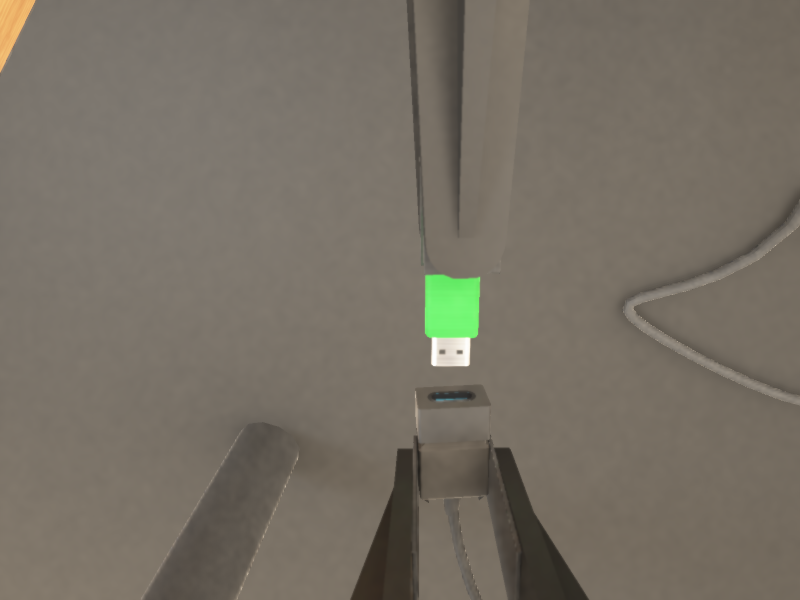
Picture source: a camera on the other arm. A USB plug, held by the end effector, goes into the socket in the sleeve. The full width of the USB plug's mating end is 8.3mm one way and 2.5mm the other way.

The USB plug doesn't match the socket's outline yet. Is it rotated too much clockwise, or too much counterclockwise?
It's rotated too much clockwise.

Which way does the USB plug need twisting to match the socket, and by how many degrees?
Counterclockwise, 5°

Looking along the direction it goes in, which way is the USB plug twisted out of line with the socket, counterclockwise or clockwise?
It's twisted 5° clockwise out of line.

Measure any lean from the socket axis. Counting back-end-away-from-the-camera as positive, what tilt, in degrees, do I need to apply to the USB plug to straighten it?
-6 degrees

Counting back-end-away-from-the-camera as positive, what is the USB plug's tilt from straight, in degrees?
6 degrees

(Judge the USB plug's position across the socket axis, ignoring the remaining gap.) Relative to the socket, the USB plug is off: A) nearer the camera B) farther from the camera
B

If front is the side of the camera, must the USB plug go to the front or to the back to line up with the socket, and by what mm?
To the front, 4 mm.

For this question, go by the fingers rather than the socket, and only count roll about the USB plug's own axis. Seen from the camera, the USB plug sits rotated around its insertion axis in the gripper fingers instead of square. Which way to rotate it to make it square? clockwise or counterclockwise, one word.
counterclockwise

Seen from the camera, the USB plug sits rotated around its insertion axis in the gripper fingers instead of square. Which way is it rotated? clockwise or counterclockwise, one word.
clockwise

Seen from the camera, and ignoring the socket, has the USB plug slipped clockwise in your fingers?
Yes
